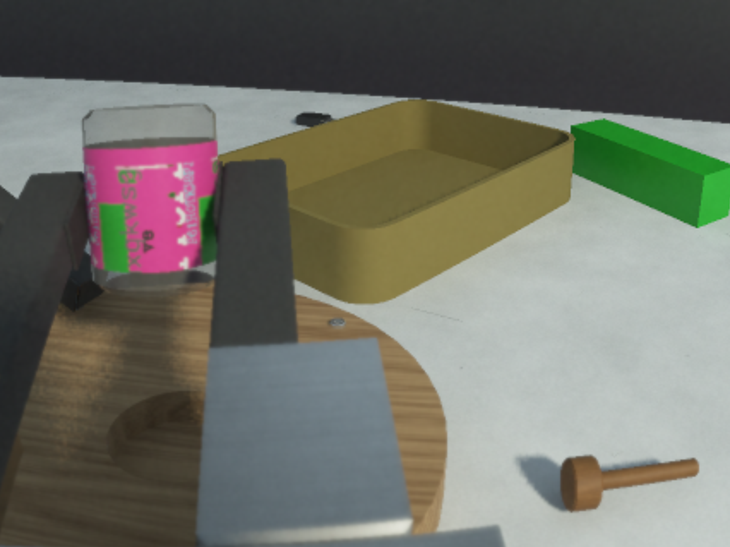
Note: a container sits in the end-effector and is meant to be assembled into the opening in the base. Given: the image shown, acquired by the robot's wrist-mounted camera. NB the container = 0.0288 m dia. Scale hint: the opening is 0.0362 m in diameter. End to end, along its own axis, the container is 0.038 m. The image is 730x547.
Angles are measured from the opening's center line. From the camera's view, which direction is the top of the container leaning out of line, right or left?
Right
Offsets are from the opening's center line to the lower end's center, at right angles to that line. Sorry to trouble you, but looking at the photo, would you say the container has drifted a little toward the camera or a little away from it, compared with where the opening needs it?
away
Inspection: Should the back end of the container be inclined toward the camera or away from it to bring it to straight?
The back end should be inclined 13° toward the camera.
